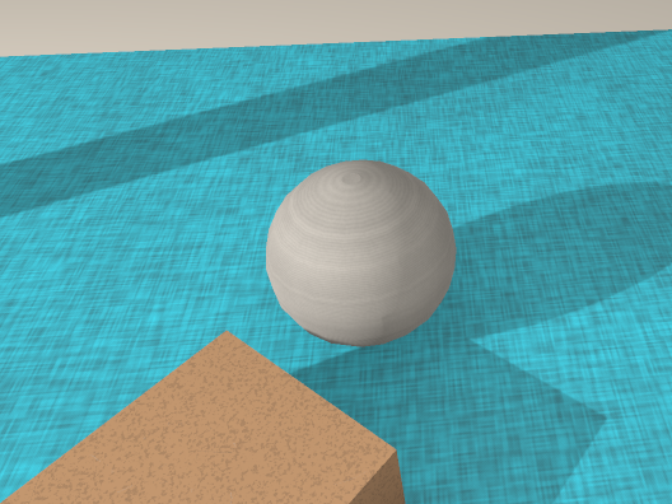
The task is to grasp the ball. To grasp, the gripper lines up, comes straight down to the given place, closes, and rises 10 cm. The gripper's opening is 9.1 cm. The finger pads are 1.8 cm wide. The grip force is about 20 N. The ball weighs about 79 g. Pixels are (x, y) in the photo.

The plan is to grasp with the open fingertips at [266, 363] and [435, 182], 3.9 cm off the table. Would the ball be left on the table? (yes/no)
no
